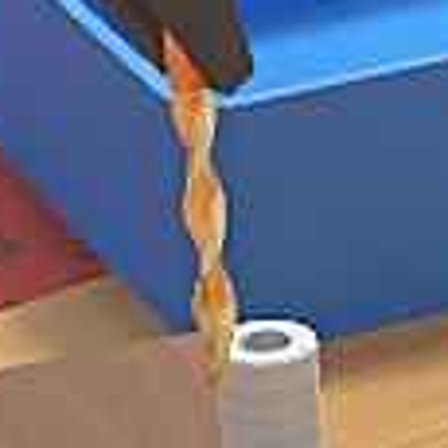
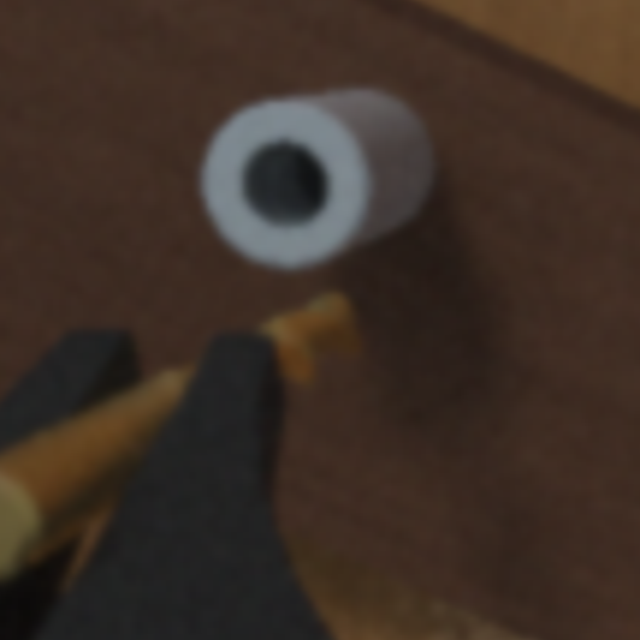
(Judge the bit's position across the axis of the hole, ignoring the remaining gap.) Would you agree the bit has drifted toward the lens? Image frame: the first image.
Yes

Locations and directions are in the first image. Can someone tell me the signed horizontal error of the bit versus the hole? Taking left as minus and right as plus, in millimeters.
-4.7 mm

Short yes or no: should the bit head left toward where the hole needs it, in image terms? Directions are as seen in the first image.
No
